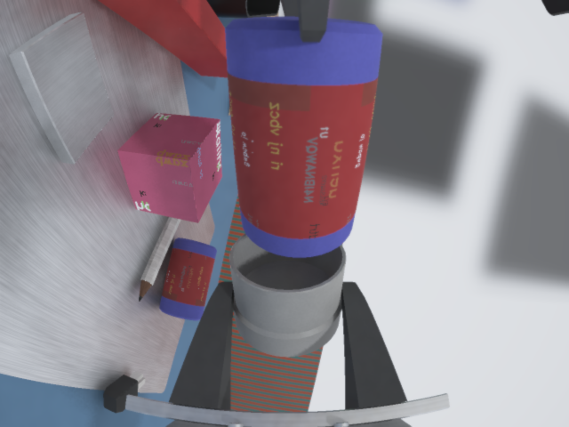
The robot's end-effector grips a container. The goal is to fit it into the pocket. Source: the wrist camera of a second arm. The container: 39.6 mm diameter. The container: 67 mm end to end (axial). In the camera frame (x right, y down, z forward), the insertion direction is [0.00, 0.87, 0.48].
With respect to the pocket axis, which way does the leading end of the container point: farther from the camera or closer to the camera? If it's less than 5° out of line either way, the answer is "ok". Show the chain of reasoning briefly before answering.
If it were straight, the container would be seen about 60° from end-on
It's seen about 49° from end-on
Its tail end leans 60 - 49 = 11° closer to the camera, so its leading end points farther from the camera
So: Farther
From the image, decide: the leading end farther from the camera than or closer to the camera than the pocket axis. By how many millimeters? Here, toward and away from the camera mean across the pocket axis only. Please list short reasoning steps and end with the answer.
Leading end at (297, 220), pocket at (287, 252)
Gap along the axis ≈ 15.1 mm
Pushed straight in, it lands at (296, 253)
Its miss has a component of 1.7 px closer to the camera
Scale that way ≈ 1.54 px/mm
Offset = 1.7 / 1.54 = 1.1 mm
So: 1.1 mm closer
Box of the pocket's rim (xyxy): [233, 224, 342, 289]
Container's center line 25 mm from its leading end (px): (299, 158)
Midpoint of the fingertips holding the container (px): (304, 60)
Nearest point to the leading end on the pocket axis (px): (288, 218)
